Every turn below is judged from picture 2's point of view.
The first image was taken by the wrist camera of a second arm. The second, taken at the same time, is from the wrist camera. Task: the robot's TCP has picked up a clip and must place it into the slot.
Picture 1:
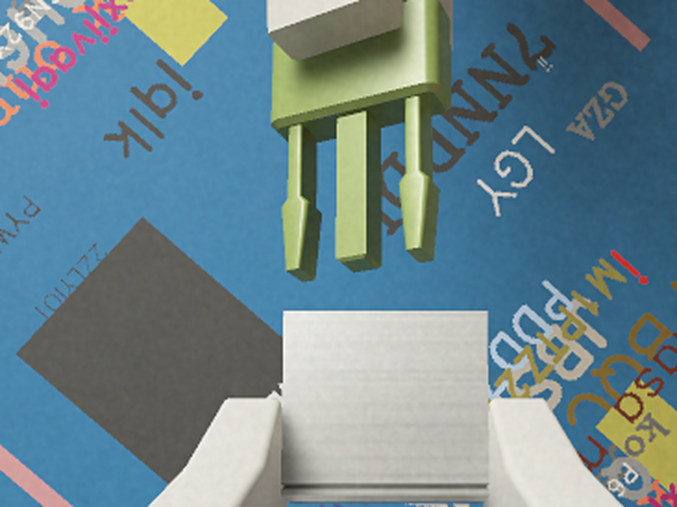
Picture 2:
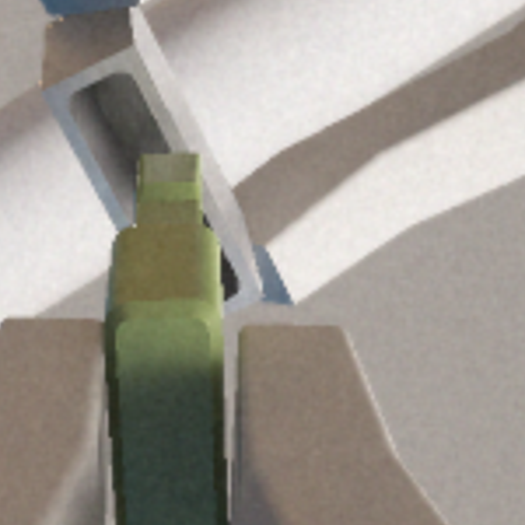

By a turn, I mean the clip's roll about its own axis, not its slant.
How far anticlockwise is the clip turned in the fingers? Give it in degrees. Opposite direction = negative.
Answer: 3.8
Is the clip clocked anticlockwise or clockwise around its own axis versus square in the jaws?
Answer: Anticlockwise
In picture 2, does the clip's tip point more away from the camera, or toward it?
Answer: Away
